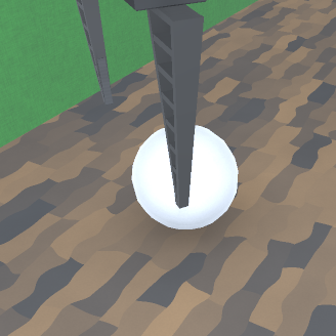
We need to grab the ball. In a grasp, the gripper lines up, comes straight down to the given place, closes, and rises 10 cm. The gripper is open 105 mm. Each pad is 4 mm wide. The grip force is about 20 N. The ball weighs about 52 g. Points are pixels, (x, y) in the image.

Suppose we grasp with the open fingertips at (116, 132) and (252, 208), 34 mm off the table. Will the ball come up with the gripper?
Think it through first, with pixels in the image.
Way in: clear.
The fingers overlap it by 21 mm from their tips.
Width at the pads: 52 mm
Once gripped, the pads press on it about 15° from head-on.
Weight: about 52 g
Center of mass: (185, 177), 3 mm horizontally from the middle of where it's gripped
The pads can hold that.
Answer: Yes
